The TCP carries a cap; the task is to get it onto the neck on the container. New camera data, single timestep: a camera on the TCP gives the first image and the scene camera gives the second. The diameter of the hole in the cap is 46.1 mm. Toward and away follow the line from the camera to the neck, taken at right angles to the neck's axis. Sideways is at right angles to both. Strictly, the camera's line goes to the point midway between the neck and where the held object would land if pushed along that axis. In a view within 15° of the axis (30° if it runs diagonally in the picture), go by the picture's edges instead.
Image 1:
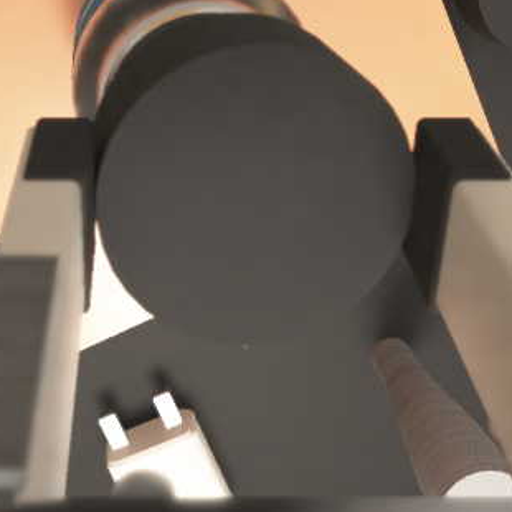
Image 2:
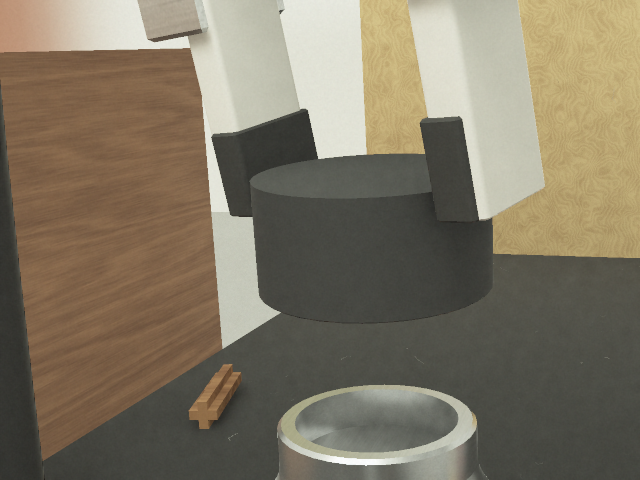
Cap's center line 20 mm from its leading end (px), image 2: [370, 195]
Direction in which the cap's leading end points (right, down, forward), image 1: [-0.09, -0.34, 0.94]
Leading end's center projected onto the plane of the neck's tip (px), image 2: [381, 417]
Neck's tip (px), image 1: [207, 114]

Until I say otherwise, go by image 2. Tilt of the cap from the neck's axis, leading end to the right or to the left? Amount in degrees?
0°
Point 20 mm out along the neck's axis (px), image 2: [372, 332]
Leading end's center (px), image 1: [230, 151]

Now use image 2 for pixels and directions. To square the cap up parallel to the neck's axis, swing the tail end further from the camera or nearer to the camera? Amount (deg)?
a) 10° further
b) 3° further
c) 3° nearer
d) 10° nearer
b

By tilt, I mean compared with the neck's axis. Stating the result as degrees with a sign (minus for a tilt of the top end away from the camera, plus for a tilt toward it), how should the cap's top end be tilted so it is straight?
-3°
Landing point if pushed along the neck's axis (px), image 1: [210, 109]
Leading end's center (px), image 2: [374, 284]
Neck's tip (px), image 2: [376, 418]
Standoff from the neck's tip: 31 mm
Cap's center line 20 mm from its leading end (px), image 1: [251, 191]
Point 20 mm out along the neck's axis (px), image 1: [219, 140]
